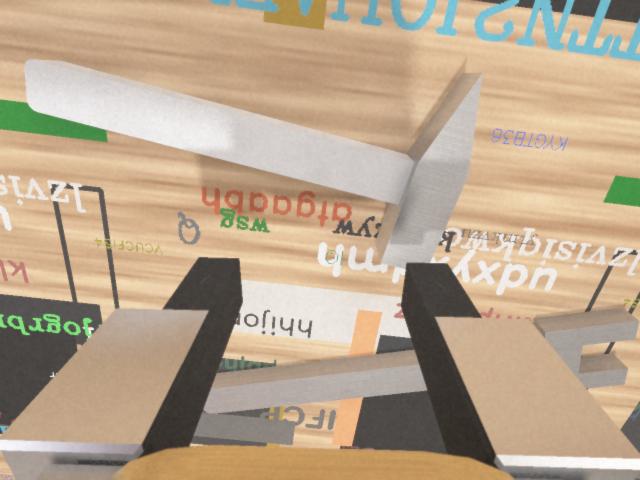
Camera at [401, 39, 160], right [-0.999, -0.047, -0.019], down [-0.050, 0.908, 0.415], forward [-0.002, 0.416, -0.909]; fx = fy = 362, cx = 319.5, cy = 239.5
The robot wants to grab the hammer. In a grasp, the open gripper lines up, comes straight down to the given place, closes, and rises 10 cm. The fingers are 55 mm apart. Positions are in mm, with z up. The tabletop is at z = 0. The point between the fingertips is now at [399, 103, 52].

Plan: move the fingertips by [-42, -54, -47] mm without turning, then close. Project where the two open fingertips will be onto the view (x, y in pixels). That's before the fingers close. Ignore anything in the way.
[366, 107] and [504, 110]

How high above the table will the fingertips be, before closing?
6 mm

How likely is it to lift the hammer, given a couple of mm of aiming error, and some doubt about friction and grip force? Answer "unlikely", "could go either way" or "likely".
likely

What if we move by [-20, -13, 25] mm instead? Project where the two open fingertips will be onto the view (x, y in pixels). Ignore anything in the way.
[294, 287] and [501, 293]

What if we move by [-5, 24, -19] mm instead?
[265, 305] and [396, 308]

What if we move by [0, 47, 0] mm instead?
[247, 379] and [385, 383]

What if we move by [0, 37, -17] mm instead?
[254, 332] and [382, 335]

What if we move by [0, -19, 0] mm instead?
[240, 225] and [410, 229]

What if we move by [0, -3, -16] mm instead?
[251, 250] and [395, 254]

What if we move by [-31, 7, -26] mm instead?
[331, 264] and [463, 267]
